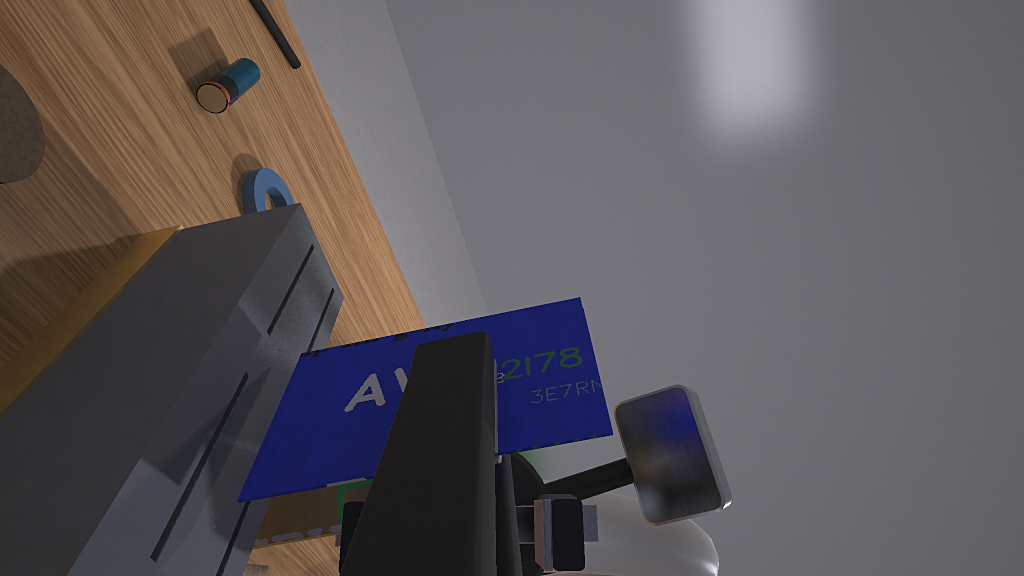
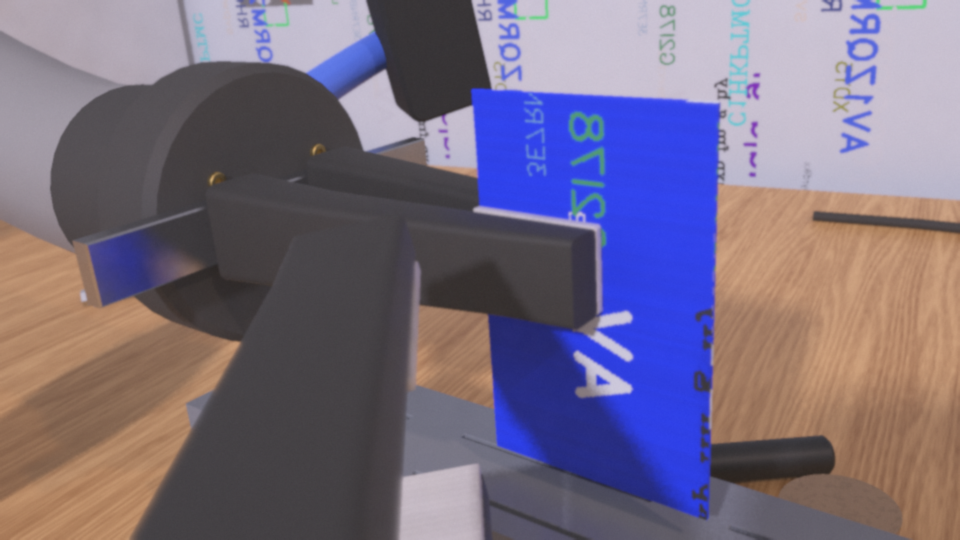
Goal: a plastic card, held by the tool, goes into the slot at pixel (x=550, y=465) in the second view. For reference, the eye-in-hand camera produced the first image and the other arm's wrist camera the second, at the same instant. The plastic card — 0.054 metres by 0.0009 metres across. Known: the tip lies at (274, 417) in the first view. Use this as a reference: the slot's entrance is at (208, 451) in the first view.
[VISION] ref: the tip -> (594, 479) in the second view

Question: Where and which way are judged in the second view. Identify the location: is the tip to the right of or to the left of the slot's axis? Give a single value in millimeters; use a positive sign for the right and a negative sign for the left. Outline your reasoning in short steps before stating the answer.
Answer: Tip at (594, 479), slot at (550, 465)
Gap along the axis ≈ 6.8 mm
Pushed straight in, it lands at (595, 505)
Its miss has a component of 43.3 px to the right
Scale that way ≈ 4.25 px/mm
Offset = 43.3 / 4.25 = 10.2 mm
Final answer: 10.2

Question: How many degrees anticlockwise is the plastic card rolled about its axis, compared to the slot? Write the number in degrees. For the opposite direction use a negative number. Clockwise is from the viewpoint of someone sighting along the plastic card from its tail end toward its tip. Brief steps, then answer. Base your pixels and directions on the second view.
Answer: Across its tip, its midline runs from (502, 447) to (701, 517)
Matched to the slot, that would run from (501, 448) to (702, 516)
So it's rolled about 1° clockwise
Final answer: -1

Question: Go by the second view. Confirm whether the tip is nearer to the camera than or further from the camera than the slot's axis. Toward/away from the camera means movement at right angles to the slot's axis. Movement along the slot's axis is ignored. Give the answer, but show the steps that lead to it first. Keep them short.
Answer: The second view: tip at (594, 479), slot at (550, 465)
The first view: tip at (274, 417), slot at (208, 451)
Let g be the gap along the axis, d the offset away from the second view's camera, and s the offset to the right in the second view
s ≈ 10.2 mm
In the second view it looks -3.5 mm out along the axis: 0.84 g + 0.55 d - 0.02 s = -3.5
In the first view it looks 16.0 mm out along the axis: 0.83 g - 0.53 d + 0.15 s = 16.0
Solving: g = 6.9 mm, d = -16.5 mm
Final answer: Nearer
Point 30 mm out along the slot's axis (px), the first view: (330, 428)
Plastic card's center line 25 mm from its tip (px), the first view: (364, 400)
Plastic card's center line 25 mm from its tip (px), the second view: (591, 380)
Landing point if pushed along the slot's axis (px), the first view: (249, 422)
